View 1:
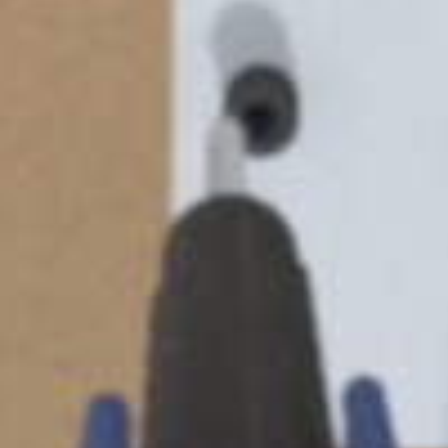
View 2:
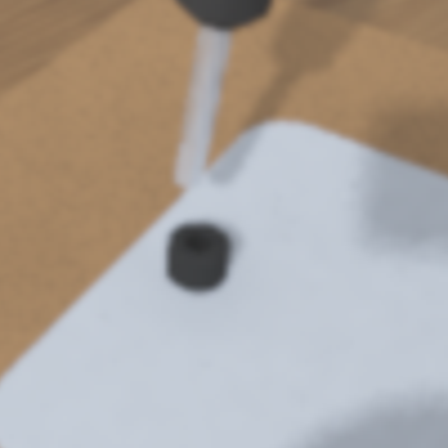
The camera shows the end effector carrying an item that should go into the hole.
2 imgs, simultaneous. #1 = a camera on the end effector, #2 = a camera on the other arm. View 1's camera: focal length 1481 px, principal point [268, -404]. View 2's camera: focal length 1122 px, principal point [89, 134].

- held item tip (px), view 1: [224, 133]
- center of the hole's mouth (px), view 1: [260, 120]
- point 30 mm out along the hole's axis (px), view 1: [253, 213]
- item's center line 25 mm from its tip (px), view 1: [228, 213]
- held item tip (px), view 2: [187, 180]
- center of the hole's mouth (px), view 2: [199, 240]
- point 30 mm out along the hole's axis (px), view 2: [215, 101]
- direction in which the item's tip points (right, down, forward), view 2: [-0.09, 0.79, 0.61]
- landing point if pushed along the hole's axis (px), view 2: [183, 225]
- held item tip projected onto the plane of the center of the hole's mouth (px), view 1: [228, 106]
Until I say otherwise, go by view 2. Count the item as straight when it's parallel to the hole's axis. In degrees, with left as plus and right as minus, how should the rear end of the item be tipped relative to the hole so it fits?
+4°
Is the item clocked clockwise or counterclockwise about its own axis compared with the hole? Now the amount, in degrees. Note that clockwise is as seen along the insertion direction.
Unclear from this view: somewhere between 13 degrees clockwise and 17 degrees counterclockwise. A closer look or another angle would help.
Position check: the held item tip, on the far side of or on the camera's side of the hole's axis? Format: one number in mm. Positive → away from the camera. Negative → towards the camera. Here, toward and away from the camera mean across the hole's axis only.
+3.8
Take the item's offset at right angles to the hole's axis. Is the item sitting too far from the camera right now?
Yes
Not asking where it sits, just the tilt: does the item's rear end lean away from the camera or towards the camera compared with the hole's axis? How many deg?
1 degree towards
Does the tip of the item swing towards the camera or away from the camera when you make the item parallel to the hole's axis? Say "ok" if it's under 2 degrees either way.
ok
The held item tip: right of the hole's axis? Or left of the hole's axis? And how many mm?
3.3 mm left
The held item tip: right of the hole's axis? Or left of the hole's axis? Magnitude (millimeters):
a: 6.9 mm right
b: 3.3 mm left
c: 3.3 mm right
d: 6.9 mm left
b
